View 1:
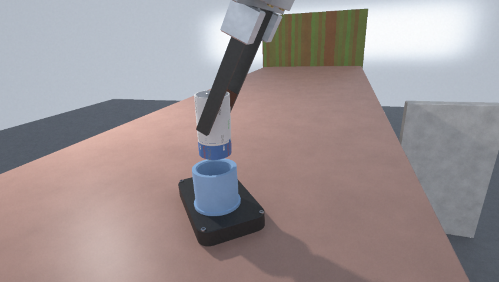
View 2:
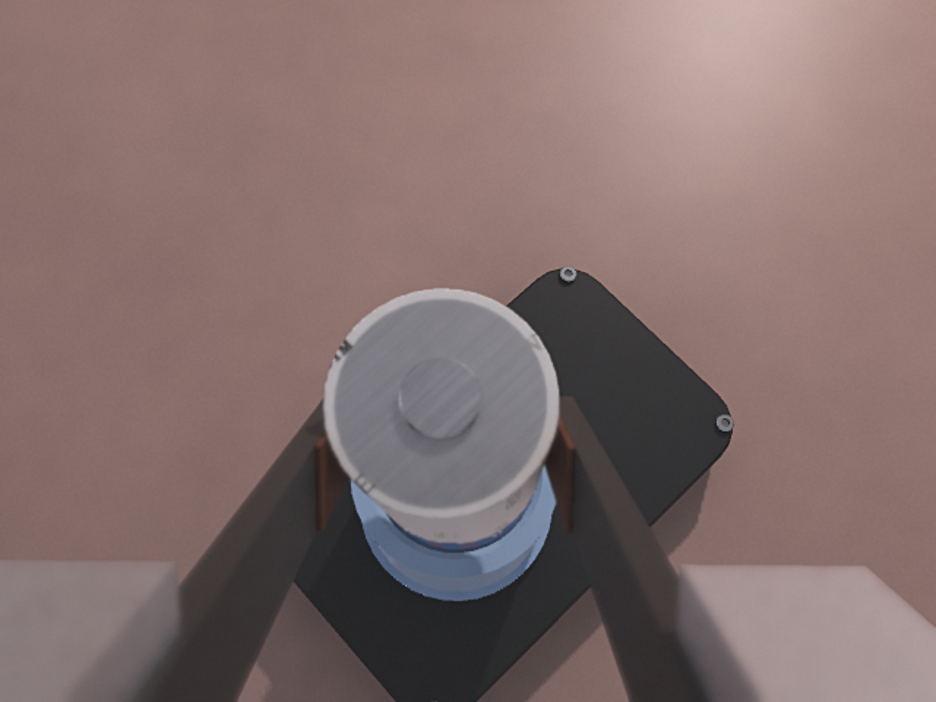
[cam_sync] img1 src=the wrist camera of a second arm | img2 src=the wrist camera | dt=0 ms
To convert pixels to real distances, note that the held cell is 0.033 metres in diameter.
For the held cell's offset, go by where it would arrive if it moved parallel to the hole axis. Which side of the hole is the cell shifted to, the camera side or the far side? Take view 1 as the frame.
The camera side, 0.8 mm.
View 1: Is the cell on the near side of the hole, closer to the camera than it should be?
Yes
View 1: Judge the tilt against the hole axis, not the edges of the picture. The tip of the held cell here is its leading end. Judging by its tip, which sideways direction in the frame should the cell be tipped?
Right
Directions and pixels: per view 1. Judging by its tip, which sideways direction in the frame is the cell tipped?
Left
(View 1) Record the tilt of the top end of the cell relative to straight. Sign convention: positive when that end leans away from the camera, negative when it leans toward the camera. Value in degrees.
-3°
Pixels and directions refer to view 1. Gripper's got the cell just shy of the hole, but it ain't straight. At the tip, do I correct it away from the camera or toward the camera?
Toward
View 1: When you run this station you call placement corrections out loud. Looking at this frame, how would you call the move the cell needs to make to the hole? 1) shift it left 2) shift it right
1
